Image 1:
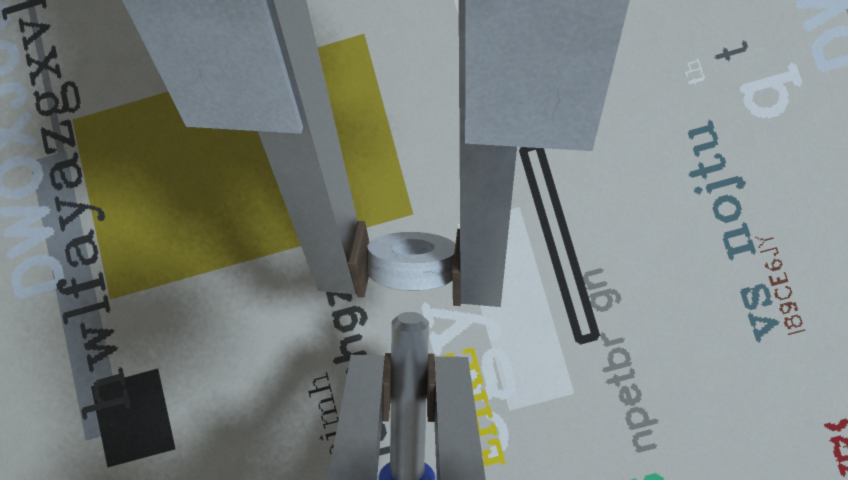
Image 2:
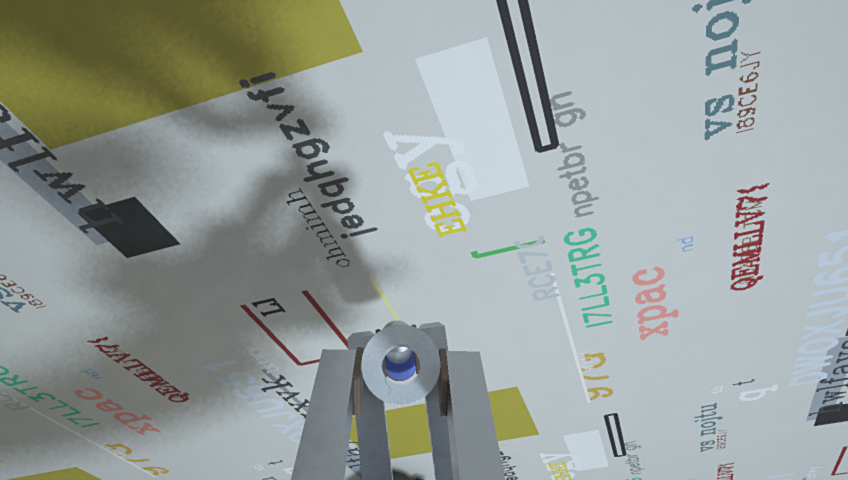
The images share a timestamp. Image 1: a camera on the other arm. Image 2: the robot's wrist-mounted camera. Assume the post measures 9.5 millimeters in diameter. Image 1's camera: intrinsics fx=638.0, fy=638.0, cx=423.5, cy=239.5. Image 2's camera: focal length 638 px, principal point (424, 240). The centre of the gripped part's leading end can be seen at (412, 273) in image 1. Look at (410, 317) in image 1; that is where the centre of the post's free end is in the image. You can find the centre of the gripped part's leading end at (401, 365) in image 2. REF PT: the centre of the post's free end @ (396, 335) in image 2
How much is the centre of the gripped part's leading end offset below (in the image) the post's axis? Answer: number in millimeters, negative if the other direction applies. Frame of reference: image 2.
+10
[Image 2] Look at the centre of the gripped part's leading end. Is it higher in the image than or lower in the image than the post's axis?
Lower
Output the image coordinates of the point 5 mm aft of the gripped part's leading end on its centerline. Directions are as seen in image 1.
(412, 252)
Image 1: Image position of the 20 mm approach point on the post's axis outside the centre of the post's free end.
(412, 243)
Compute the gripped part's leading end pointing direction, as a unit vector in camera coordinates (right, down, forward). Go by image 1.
[-0.02, 0.94, 0.34]
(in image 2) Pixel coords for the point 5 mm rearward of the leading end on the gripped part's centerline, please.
(401, 364)
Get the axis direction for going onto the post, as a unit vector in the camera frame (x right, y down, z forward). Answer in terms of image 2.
[-0.03, 0.26, 0.97]
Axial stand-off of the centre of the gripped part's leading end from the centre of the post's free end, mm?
16 mm
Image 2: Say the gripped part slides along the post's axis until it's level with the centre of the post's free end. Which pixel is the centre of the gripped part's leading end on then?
(401, 369)
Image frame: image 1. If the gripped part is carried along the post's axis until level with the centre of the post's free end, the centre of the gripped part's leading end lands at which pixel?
(410, 336)
